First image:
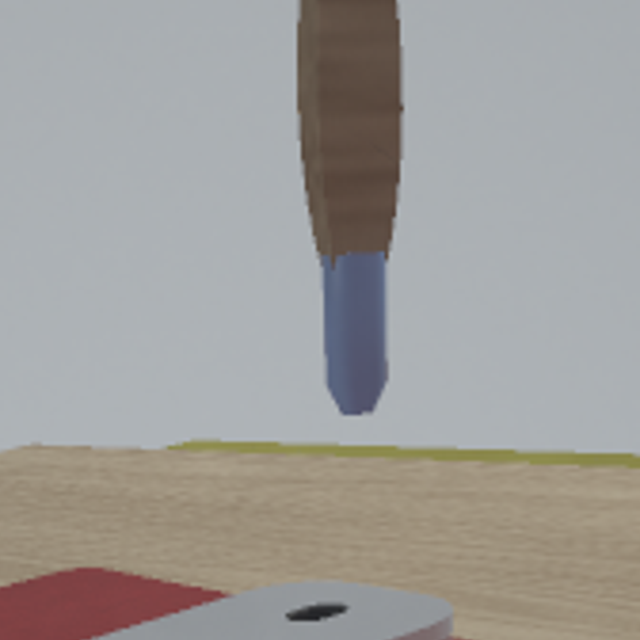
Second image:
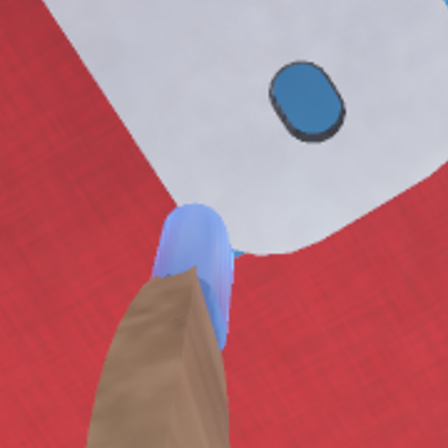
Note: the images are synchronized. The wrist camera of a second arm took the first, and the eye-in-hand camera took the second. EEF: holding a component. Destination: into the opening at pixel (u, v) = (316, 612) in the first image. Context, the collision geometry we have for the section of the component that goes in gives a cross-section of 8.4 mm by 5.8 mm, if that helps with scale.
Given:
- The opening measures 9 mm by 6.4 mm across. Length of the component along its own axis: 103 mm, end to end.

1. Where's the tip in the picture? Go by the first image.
(357, 413)

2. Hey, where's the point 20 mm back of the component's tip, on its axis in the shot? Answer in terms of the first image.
(353, 254)

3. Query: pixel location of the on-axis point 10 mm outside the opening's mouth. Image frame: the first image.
(311, 543)

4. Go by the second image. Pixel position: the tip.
(201, 230)

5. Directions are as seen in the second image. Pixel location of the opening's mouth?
(307, 102)

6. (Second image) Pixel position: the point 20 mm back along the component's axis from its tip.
(186, 320)

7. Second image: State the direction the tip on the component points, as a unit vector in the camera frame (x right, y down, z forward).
[0.19, -0.20, 0.96]

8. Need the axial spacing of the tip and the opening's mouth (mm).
28.8

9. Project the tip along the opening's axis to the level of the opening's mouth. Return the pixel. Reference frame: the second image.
(218, 150)

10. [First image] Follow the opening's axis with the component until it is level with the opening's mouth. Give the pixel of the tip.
(372, 624)

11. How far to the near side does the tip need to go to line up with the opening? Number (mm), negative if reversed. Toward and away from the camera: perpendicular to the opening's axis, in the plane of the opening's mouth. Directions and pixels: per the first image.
-8.7

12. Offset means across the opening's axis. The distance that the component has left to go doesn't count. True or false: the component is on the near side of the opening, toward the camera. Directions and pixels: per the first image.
True

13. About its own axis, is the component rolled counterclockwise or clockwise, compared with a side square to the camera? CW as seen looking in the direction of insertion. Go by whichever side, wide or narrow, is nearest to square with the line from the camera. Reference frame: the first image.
counterclockwise

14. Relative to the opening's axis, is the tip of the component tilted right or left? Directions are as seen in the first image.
left

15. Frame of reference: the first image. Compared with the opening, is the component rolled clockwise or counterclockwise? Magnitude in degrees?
16° clockwise

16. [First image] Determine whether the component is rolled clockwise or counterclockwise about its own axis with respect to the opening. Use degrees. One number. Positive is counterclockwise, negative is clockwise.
-16

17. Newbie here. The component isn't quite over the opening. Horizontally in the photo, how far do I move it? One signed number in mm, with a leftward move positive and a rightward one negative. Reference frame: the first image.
+7.6 mm

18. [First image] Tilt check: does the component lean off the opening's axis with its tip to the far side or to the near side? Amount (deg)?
1° to the near side

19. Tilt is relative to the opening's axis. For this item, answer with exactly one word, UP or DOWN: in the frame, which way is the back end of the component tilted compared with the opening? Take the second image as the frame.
DOWN

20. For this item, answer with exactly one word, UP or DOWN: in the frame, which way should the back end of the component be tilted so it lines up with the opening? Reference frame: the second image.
UP

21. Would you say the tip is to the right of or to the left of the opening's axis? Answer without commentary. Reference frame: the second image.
left

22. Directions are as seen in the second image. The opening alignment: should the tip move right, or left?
right
